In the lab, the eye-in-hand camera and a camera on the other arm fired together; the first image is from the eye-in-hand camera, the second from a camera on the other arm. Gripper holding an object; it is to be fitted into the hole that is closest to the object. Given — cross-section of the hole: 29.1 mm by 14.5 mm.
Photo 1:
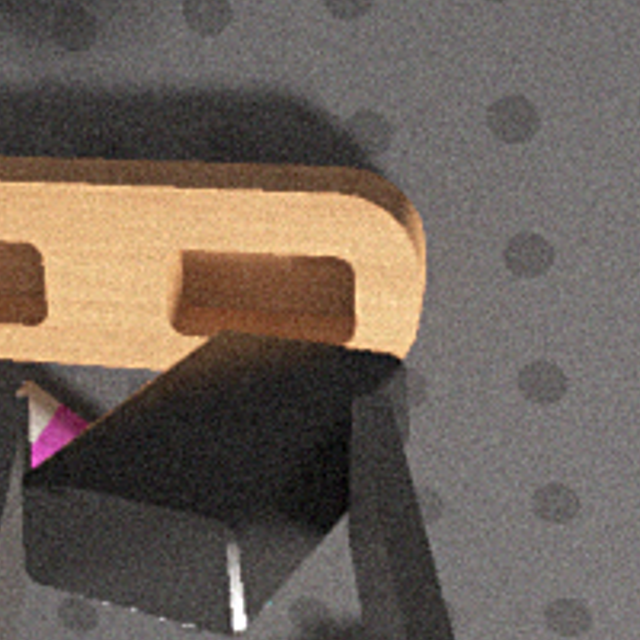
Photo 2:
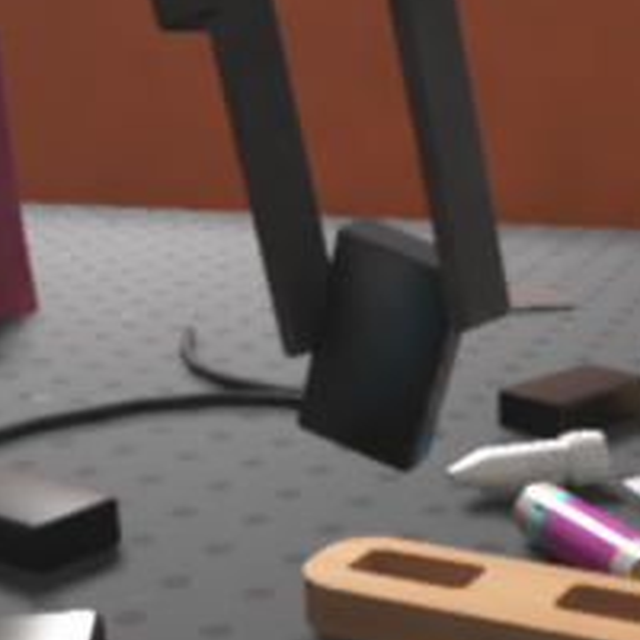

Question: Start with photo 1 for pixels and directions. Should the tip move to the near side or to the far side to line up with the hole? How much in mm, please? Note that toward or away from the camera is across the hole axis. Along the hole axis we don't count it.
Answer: 5.2 mm to the far side

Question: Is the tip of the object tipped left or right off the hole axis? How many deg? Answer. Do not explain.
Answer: 17° right

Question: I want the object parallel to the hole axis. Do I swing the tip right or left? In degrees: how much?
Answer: 17° left

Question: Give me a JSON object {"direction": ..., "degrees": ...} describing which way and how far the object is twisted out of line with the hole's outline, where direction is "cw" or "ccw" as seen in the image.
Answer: {"direction": "ccw", "degrees": 4}

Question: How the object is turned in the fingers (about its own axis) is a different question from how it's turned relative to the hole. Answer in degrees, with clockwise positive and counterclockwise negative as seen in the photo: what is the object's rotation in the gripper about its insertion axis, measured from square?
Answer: -6°

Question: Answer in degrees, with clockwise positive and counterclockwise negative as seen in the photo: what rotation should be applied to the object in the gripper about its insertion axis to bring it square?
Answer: +6°
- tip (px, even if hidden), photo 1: (310, 384)
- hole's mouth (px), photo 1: (259, 297)
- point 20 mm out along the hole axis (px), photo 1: (232, 359)
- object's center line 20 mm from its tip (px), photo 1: (235, 453)
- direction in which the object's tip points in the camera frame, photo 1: [0.51, -0.24, 0.82]
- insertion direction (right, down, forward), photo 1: [0.23, -0.30, 0.92]
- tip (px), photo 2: (362, 441)
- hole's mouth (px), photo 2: (416, 568)
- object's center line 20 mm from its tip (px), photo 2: (383, 356)
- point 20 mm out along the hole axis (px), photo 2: (415, 481)
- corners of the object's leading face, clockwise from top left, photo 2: (297, 427), (321, 409), (426, 455), (405, 474)
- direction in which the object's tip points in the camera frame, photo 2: [-0.24, 0.78, 0.57]
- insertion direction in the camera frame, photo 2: [0.01, 0.90, 0.44]
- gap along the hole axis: 27.6 mm
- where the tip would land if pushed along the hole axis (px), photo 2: (366, 561)
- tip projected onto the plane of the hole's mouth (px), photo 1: (338, 294)

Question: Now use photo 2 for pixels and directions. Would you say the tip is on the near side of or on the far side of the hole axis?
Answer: far side

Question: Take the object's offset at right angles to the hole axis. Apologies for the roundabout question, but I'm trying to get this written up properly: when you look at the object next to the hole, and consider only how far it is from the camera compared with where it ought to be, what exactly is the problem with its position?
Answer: It's too far from the camera
